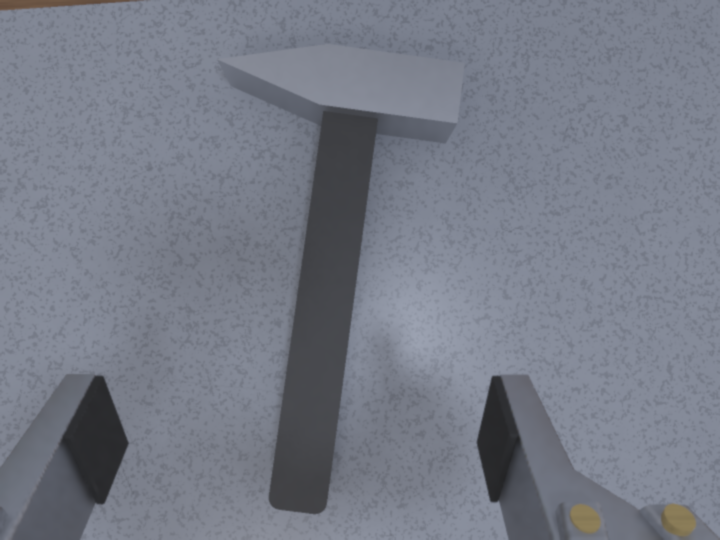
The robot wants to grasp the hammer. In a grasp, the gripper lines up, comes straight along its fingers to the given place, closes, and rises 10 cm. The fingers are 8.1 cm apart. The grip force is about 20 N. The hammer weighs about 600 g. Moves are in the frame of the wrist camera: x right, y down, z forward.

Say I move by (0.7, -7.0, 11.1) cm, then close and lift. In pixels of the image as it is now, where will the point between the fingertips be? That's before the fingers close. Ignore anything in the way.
(347, 179)

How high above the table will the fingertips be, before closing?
3.3 cm

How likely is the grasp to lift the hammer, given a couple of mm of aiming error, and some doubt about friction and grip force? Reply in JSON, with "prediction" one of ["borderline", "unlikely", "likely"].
{"prediction": "unlikely"}

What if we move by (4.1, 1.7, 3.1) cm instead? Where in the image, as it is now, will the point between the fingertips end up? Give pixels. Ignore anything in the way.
(459, 440)

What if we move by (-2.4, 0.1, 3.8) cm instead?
(233, 377)
